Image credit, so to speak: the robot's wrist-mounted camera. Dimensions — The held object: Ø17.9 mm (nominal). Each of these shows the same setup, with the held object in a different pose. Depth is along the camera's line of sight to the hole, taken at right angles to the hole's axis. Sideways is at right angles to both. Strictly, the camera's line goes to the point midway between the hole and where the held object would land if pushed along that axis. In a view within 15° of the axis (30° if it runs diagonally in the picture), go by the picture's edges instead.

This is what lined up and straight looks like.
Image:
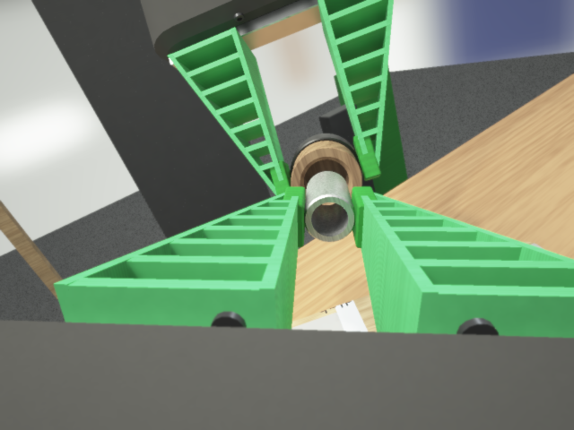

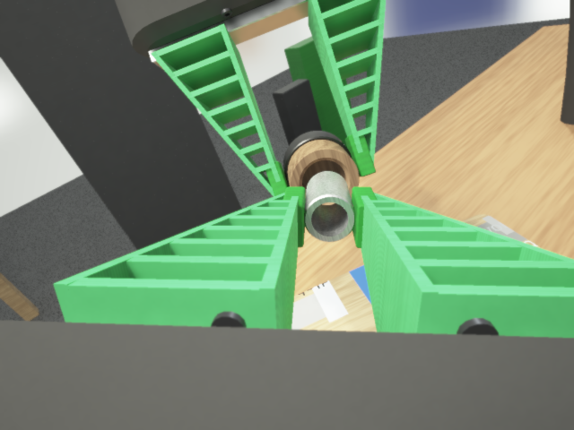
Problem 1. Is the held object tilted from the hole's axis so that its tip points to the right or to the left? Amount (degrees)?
6° right
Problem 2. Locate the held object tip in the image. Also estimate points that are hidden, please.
(327, 191)

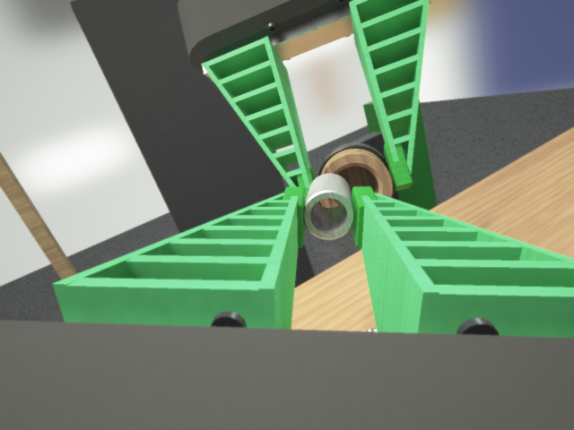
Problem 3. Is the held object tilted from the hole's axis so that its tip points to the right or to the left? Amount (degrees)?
2° left
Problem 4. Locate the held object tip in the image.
(329, 193)

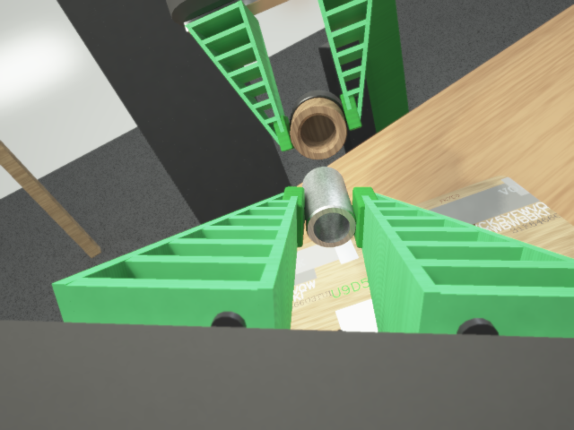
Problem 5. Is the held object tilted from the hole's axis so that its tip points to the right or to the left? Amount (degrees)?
4° left
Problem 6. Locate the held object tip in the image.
(323, 185)

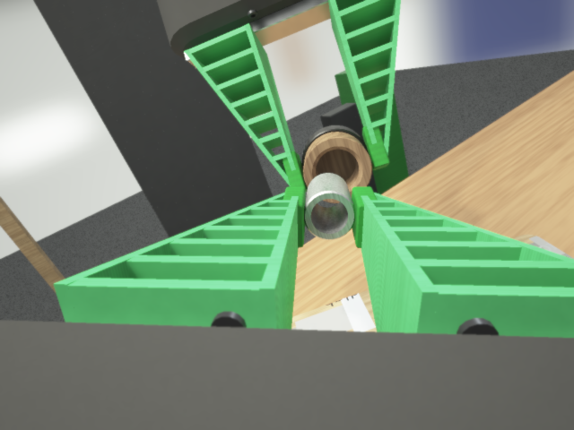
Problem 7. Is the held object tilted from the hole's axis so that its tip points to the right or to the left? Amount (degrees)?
0°
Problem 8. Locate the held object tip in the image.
(327, 193)

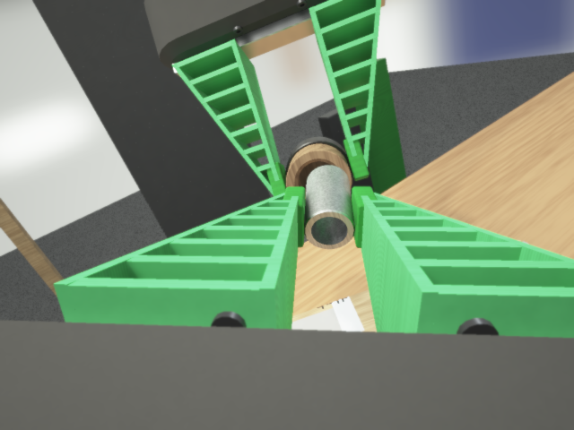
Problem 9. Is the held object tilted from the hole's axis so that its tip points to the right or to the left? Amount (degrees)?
1° right
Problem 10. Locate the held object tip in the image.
(327, 183)

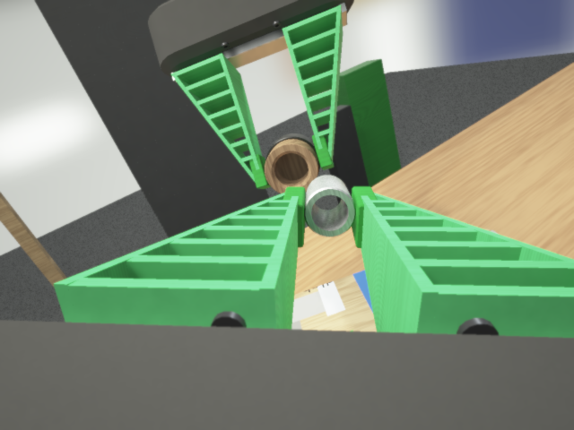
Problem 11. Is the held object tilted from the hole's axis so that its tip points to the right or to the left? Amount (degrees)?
0°
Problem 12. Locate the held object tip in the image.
(326, 195)

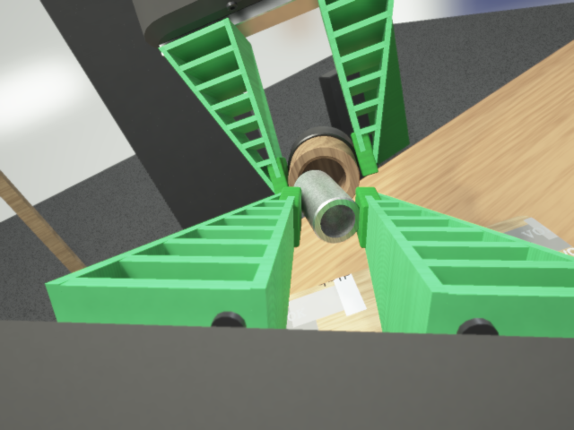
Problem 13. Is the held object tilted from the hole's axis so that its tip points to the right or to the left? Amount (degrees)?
16° left
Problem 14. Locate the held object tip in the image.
(313, 190)
